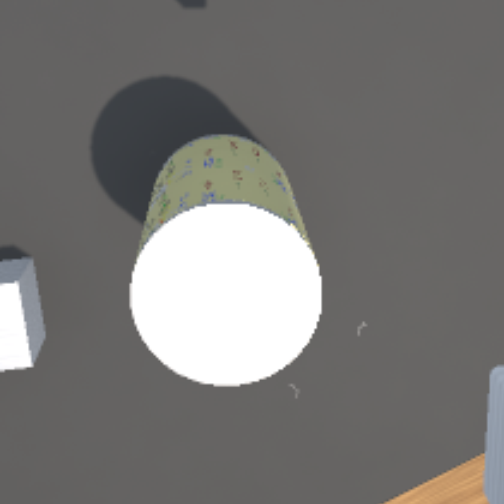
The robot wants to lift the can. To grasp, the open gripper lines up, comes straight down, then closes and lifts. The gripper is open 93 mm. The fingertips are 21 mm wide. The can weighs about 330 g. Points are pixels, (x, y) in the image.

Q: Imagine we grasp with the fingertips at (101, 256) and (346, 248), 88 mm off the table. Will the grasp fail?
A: No.
